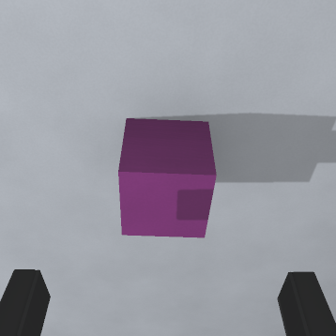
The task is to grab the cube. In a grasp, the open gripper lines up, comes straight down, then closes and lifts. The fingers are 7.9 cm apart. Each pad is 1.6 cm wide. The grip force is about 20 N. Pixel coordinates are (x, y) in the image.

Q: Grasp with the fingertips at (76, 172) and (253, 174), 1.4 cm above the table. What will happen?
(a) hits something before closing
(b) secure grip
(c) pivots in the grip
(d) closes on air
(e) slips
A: b
